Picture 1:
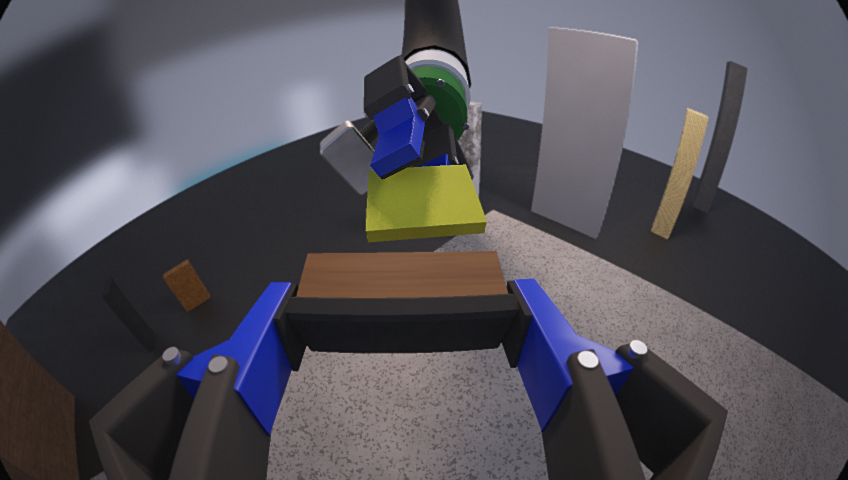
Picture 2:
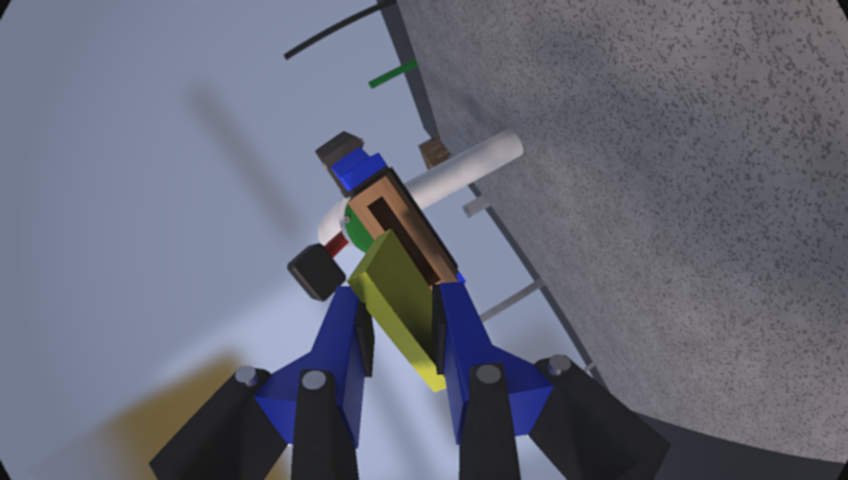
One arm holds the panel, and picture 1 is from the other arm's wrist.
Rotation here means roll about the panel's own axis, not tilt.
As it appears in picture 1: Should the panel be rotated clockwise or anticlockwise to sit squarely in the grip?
Anticlockwise
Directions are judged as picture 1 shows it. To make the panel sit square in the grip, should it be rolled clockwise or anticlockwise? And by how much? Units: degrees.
Anticlockwise, 30.3 deg
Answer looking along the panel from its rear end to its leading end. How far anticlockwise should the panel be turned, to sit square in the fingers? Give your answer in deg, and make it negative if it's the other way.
-30.3
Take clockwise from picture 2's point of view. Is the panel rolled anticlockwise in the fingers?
Yes
